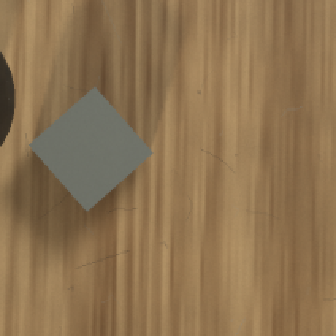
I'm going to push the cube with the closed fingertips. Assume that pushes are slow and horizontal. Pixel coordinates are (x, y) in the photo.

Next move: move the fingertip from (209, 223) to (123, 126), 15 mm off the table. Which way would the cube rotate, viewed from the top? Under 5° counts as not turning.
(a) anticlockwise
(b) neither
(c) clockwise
a
